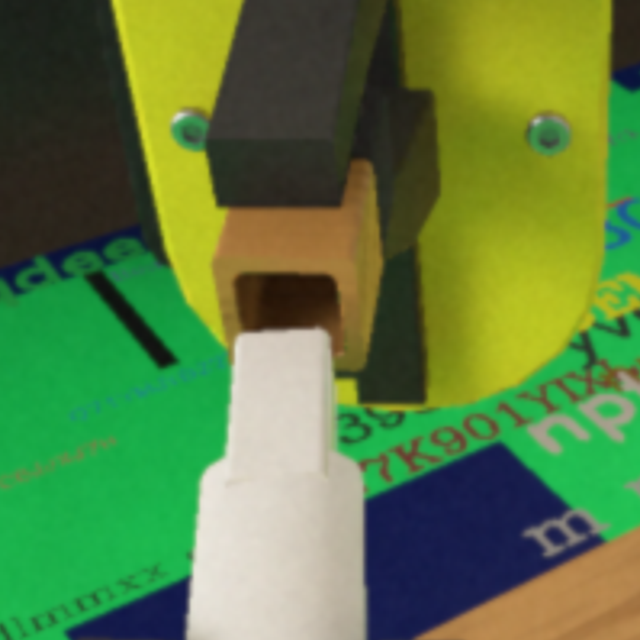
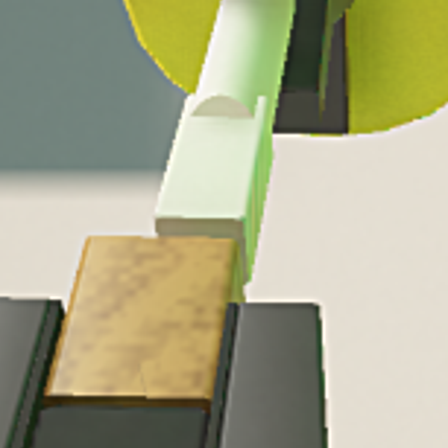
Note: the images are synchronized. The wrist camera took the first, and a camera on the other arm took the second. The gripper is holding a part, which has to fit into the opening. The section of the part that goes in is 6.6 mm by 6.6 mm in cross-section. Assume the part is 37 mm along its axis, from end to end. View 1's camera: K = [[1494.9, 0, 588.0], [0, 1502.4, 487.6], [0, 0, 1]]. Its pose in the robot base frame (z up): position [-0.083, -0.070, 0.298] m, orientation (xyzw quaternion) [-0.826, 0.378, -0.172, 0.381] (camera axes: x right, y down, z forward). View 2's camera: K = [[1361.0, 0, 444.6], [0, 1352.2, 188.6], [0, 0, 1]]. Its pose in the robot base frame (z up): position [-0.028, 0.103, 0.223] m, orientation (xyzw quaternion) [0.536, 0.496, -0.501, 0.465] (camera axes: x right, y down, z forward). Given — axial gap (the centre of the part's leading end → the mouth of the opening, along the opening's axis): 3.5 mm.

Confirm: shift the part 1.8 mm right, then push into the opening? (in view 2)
Not yet. That move goes the wrong way. Tilt the part's rear end 6.4° closer to the camera, pivoting on its tip. Shift the part 1.8 mm left. Then push it straight in.
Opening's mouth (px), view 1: [290, 315]
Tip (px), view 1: [287, 364]
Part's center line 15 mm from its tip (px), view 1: [281, 509]
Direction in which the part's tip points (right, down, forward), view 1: [-0.12, -0.69, 0.71]
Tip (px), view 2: [202, 251]
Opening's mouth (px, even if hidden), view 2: [169, 287]
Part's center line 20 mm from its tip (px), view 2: [238, 95]
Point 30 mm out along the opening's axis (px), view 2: [222, 23]
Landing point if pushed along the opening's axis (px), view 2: [195, 288]
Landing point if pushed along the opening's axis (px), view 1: [293, 335]

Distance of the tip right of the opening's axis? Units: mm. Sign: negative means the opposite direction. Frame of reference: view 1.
0.6
